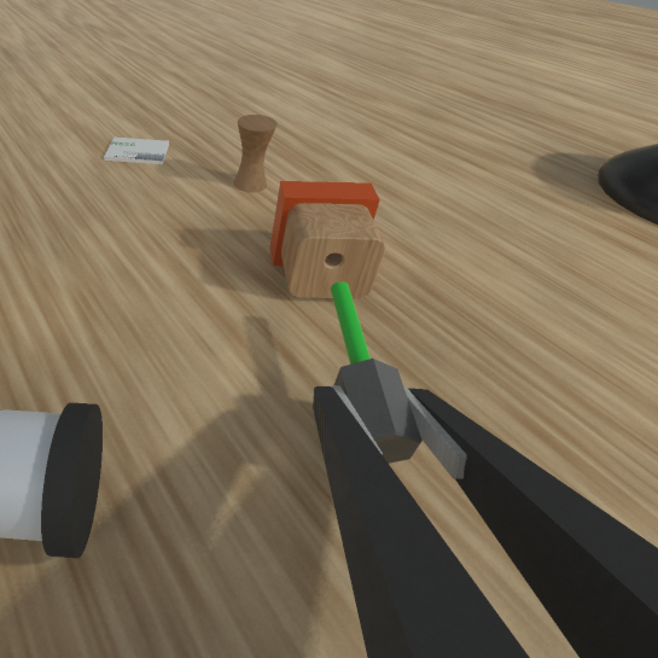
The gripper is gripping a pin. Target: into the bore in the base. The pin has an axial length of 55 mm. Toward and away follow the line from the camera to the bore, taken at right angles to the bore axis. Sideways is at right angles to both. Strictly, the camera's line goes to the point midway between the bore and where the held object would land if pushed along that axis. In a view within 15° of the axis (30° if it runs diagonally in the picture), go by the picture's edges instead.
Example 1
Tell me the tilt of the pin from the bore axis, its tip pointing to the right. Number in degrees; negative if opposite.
+2
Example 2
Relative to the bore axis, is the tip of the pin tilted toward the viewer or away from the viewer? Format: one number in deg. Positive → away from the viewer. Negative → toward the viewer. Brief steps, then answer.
If it were straight, the pin would be seen about 44° from end-on
It's seen about 49° from end-on
Its back end leans 49 - 44 = 5° away from the viewer, so its tip points toward the viewer
Final answer: -5
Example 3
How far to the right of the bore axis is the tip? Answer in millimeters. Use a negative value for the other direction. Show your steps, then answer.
Tip at [339, 287], bore at [334, 261]
Gap along the axis ≈ 15.2 mm
Pushed straight in, it lands at [329, 258]
Its miss has a component of 3.3 px to the left
Scale that way ≈ 3.0 px/mm
Offset = 3.3 / 3.0 = 1.1 mm
Final answer: -1.1
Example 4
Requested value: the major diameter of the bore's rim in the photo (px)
18 px
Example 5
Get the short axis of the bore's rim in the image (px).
13 px
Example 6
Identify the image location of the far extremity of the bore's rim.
[336, 267]
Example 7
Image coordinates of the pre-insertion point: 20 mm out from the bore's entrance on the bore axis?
[347, 300]
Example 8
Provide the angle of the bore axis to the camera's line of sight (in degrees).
41°
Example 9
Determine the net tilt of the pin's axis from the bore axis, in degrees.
5°
